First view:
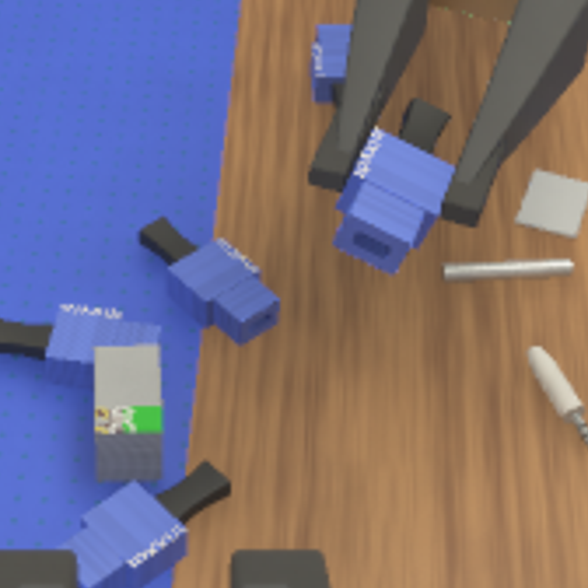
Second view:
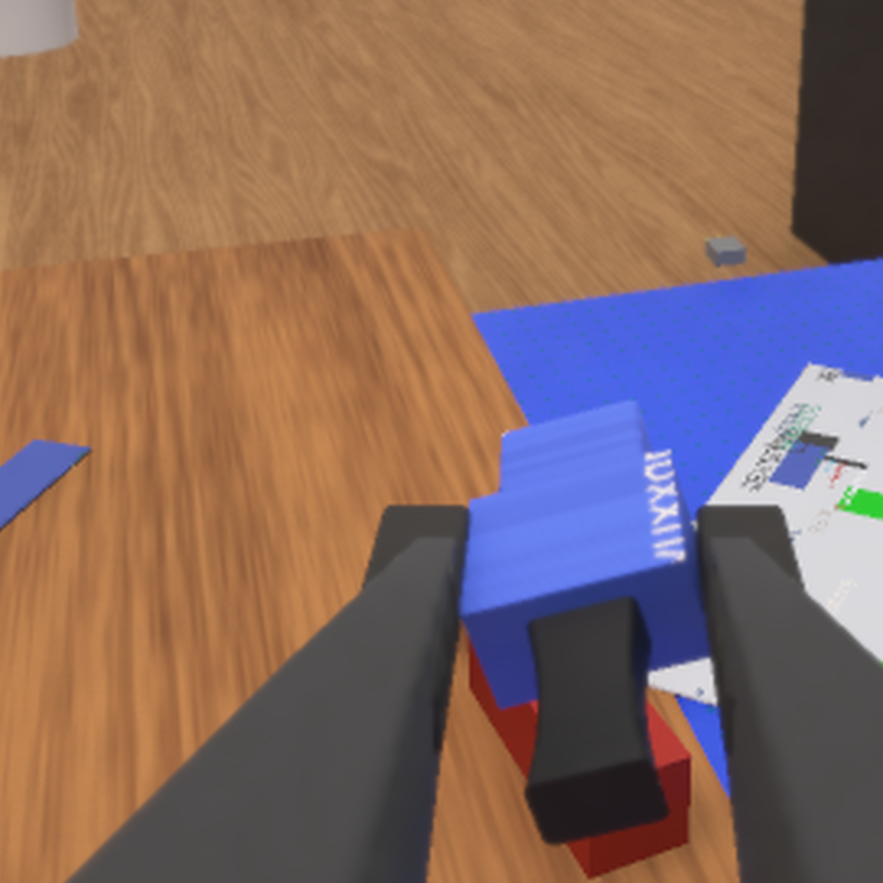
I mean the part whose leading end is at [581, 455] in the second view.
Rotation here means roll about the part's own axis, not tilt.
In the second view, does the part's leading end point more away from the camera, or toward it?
away
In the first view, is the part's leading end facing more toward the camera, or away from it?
toward
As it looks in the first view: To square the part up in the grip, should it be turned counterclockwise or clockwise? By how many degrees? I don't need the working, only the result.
16 degrees counterclockwise
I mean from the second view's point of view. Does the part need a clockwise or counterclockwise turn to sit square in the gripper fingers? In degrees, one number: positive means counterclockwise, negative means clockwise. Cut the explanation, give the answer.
-16
